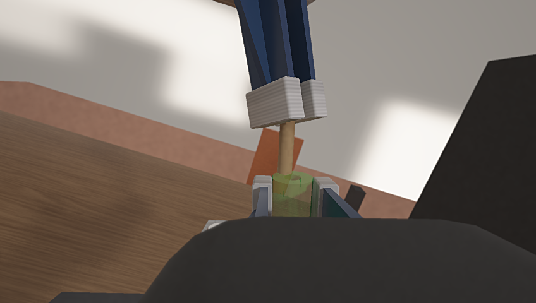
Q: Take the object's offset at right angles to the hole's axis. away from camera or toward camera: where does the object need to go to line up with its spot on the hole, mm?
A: away from camera, 4 mm
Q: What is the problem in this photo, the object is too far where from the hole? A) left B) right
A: A
